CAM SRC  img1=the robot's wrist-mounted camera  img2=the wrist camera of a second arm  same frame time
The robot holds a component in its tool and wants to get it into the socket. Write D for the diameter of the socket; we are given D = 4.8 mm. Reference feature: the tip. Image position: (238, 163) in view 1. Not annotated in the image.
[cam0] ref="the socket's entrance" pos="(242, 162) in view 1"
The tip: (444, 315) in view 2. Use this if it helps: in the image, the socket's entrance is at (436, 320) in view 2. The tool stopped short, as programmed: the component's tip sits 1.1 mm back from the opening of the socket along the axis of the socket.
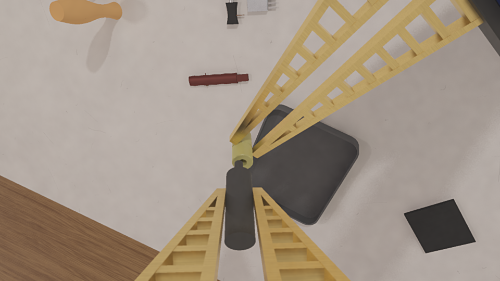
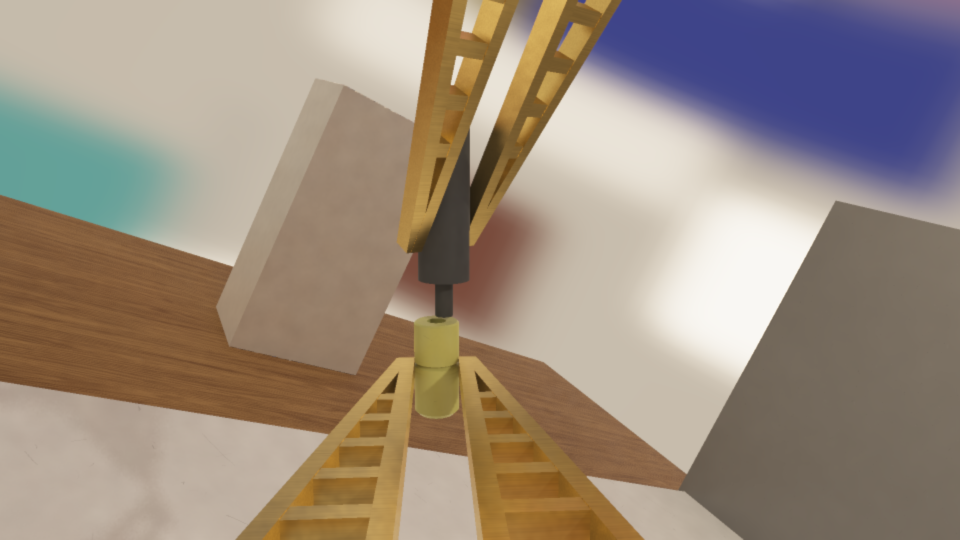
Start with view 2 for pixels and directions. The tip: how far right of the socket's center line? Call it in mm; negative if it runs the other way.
1.9
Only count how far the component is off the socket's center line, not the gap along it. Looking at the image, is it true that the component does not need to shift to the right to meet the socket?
Yes
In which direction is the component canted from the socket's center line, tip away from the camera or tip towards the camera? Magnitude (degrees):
0°
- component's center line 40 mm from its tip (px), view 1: (239, 227)
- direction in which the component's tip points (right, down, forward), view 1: [-0.03, -0.62, 0.78]
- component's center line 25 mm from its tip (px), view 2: (443, 215)
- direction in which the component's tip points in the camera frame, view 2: [-0.01, 0.98, 0.18]
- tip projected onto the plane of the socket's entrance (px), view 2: (444, 319)
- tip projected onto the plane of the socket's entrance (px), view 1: (238, 161)
